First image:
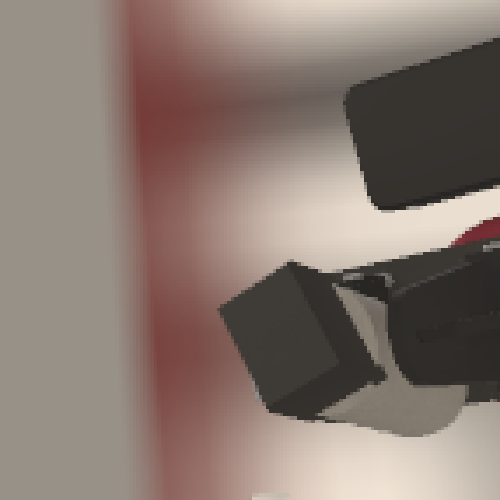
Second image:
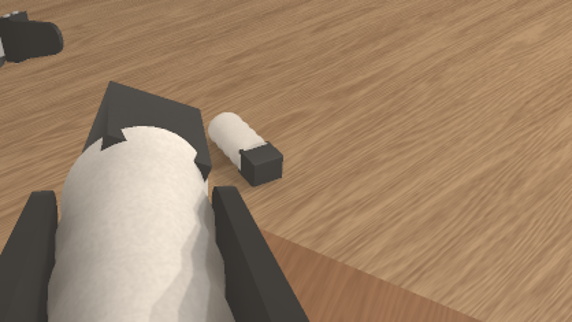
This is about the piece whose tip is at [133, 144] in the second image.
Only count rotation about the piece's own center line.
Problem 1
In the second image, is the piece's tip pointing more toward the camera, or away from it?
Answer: away
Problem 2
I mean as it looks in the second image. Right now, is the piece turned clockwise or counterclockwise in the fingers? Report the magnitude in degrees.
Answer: 21 deg clockwise
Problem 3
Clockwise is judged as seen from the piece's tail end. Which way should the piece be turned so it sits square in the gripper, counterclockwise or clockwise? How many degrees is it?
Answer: 21 deg counterclockwise
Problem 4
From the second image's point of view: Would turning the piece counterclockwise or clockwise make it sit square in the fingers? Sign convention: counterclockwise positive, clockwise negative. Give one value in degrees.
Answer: 21
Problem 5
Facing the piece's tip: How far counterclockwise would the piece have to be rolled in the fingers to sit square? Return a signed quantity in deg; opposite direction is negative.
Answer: -21
